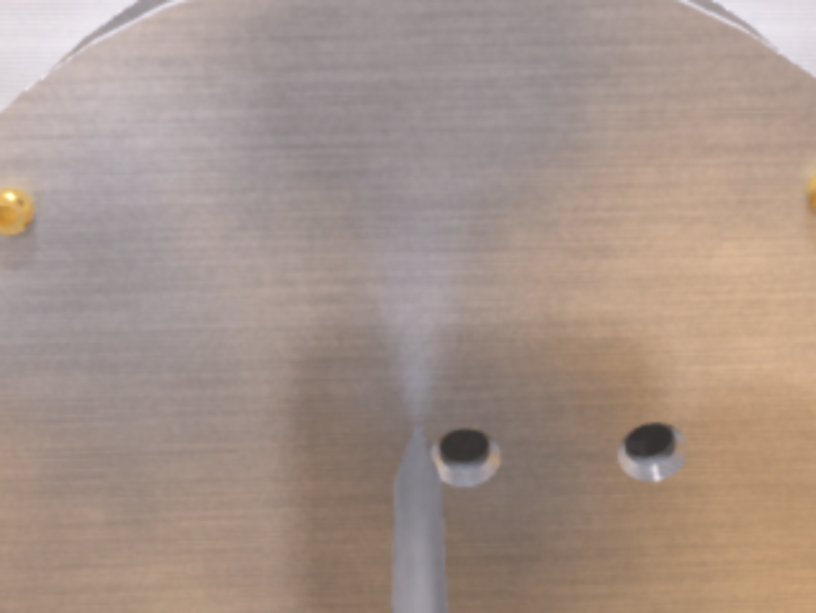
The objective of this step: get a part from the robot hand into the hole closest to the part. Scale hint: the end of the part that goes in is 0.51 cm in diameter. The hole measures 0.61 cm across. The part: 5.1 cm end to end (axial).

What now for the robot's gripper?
Move the part 5.4 mm right and 4.7 mm to the far side. Then push it straight in.
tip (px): (417, 428)
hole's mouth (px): (465, 458)
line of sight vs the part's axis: 42.9°
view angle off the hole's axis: 44.5°
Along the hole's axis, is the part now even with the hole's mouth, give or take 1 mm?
yes
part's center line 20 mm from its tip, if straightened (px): (419, 594)
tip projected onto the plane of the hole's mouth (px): (417, 427)
